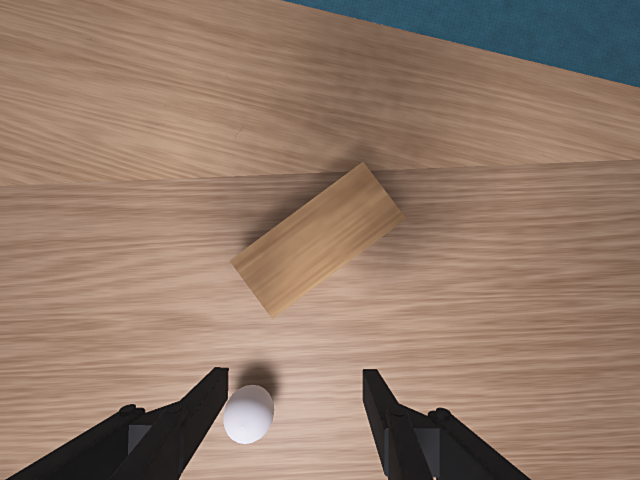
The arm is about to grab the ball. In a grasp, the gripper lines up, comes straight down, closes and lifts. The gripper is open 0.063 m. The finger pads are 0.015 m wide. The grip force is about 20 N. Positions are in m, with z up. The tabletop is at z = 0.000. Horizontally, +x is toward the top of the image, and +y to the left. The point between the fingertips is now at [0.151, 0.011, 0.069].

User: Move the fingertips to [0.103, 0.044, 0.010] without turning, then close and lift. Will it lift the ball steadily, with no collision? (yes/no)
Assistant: yes

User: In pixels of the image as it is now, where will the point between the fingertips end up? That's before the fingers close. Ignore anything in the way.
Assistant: [254, 412]

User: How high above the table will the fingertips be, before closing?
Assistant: 0.010 m

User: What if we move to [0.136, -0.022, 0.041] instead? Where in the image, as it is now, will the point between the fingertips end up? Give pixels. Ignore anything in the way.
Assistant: [358, 386]

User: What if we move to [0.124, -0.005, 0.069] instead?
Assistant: [329, 443]

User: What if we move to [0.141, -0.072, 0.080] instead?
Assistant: [488, 420]

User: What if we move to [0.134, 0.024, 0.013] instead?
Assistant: [284, 368]

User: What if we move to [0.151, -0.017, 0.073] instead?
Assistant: [357, 388]

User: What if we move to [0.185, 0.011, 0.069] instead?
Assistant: [295, 312]

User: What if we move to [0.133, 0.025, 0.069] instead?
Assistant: [267, 423]

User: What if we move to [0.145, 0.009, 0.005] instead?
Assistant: [306, 347]
